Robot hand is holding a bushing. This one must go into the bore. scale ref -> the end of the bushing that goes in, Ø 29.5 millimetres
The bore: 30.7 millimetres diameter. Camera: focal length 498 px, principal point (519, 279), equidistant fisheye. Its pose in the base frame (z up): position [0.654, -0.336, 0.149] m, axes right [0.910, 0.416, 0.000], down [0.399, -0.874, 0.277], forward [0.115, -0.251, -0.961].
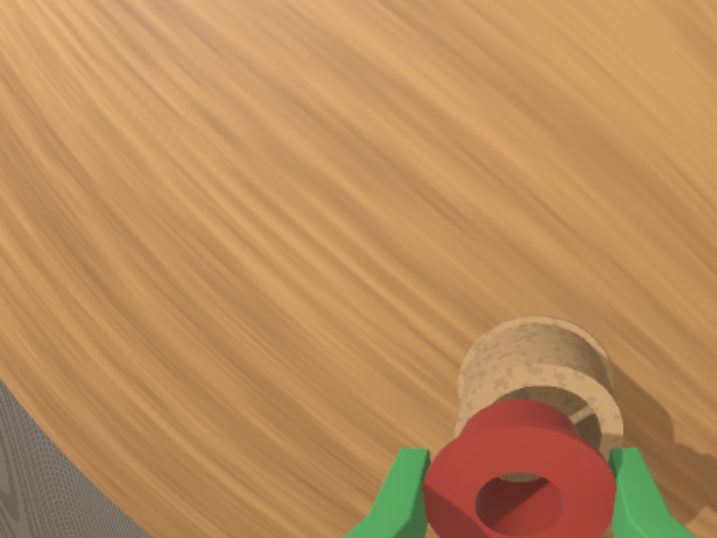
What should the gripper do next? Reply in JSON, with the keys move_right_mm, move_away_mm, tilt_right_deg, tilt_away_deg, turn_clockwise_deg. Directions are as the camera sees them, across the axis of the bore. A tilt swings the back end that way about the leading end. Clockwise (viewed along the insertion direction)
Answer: {"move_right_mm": 4.8, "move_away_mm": 0.1, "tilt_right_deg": 0, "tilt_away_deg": 0, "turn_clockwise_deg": 0}
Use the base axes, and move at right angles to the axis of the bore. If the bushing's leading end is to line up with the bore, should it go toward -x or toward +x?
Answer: +x
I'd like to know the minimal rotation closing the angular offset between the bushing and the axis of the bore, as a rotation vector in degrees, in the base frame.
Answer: [0, 0, 0]
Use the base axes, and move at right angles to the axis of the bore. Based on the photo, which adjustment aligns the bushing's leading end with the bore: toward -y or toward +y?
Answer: +y
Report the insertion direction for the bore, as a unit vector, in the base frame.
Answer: [0.00, 0.00, -1.00]
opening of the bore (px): (539, 439)
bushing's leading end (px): (519, 452)
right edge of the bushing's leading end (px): (582, 450)
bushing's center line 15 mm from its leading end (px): (519, 493)
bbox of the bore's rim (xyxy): [477, 385, 601, 486]
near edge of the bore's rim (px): (538, 385)
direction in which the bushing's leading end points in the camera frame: [0.00, -0.28, 0.96]
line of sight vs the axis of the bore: 35 degrees
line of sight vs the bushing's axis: 36 degrees
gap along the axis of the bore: 5.4 mm
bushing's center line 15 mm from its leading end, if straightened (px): (519, 493)
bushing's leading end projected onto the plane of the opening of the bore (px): (519, 440)
